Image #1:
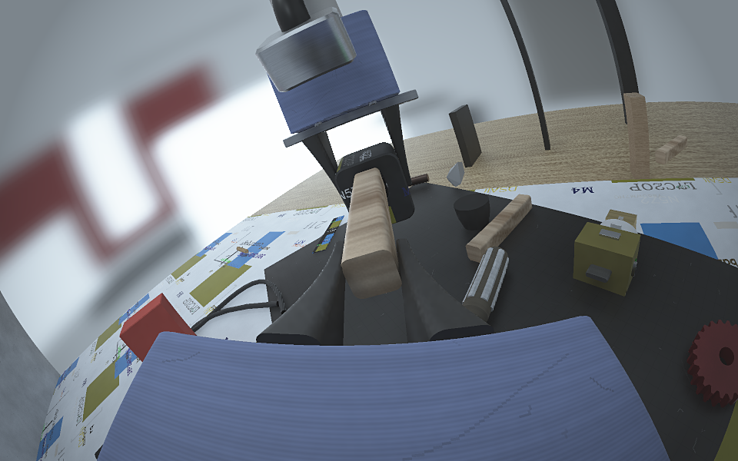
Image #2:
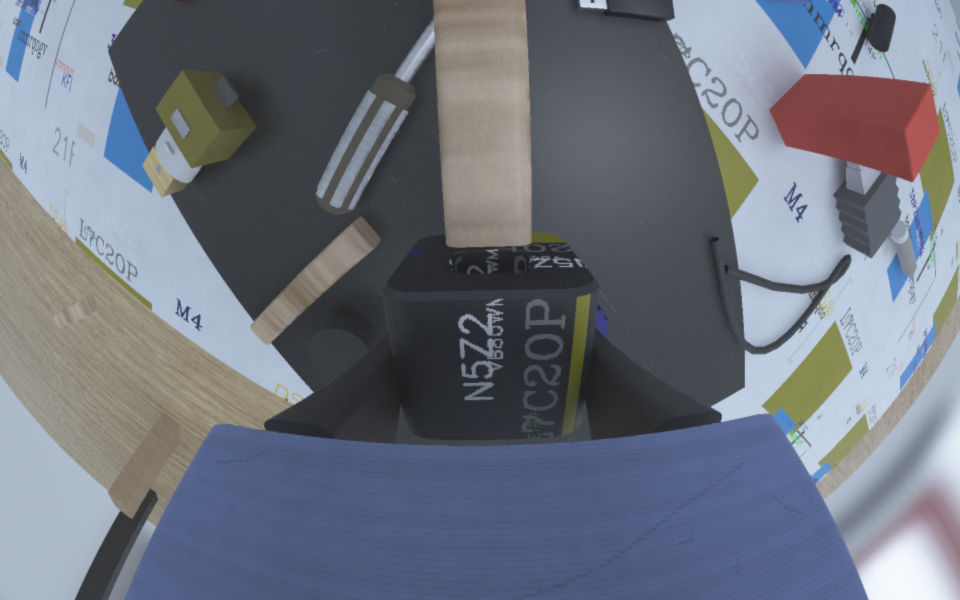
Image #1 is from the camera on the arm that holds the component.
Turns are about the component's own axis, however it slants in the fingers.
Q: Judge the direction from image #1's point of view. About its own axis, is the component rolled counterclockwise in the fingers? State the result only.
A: yes
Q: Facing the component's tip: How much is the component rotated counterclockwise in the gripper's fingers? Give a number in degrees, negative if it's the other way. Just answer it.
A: -17
